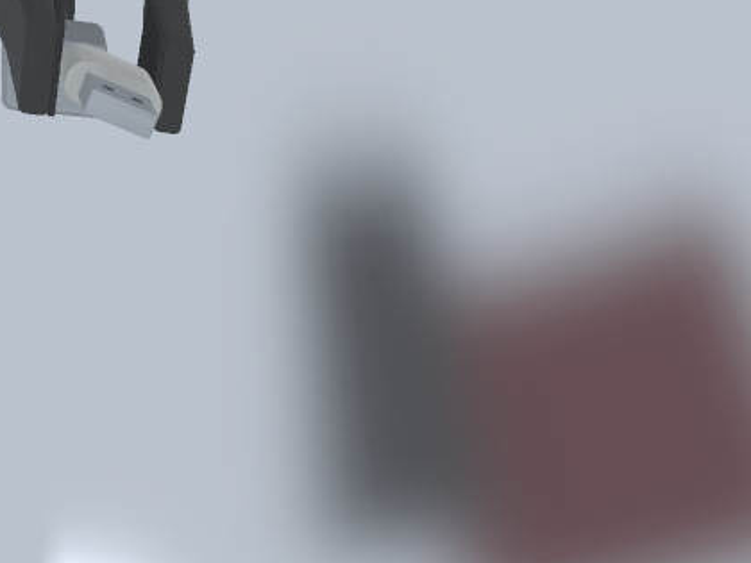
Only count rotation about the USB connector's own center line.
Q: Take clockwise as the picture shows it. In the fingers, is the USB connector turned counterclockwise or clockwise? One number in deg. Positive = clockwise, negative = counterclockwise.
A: 15
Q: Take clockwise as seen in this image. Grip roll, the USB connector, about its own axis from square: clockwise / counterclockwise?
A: clockwise
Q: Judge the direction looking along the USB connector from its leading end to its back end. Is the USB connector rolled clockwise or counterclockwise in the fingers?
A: clockwise
